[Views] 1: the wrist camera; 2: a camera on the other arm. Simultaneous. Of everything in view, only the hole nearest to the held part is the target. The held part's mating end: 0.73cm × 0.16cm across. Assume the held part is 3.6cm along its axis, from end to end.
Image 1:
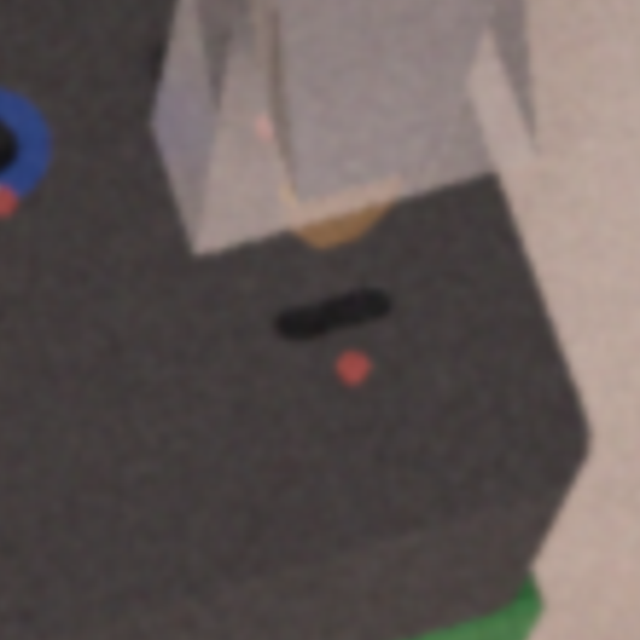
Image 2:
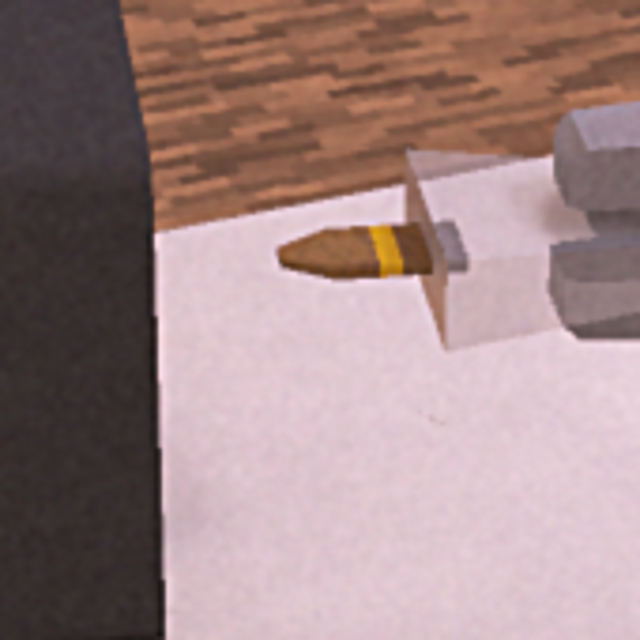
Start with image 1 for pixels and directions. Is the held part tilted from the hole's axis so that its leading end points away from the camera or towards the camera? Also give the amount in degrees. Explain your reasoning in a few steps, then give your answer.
Leading end at (338, 238)
10 mm back along its center line: (343, 160)
If it were straight, that would be at (344, 161)
The difference has a component of 0.7 px away from the camera
At about 16.01 px/mm, that's 0.7 / 16.01 = 0.0 mm
Its rear end leans asin(0.0 / 10) = 0° that way
Final answer: 0 degrees
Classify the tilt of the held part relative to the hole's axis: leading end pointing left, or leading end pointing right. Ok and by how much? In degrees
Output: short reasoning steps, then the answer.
Leading end at (338, 238)
10 mm back along its center line: (343, 160)
If it were straight, that would be at (344, 161)
The difference has a component of 1.1 px left
At about 17.58 px/mm, that's 1.1 / 17.58 = 0.1 mm
Its rear end leans asin(0.1 / 10) = 1° that way, so its leading end points right
Final answer: 1 degree right
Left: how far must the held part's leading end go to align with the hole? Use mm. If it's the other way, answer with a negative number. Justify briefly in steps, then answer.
Leading end at (338, 238), hole at (333, 311)
Gap along the axis ≈ 11.3 mm
Pushed straight in, it lands at (332, 310)
Its miss has a component of 1.3 px left
Scale that way ≈ 14.78 px/mm
Offset = 1.3 / 14.78 = 0.1 mm
Final answer: -0.1
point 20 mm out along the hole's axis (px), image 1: (345, 173)
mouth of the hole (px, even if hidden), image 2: (142, 266)
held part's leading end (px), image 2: (278, 257)
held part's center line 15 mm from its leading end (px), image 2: (458, 246)
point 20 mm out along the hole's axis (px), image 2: (383, 249)
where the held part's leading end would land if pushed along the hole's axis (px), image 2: (142, 266)
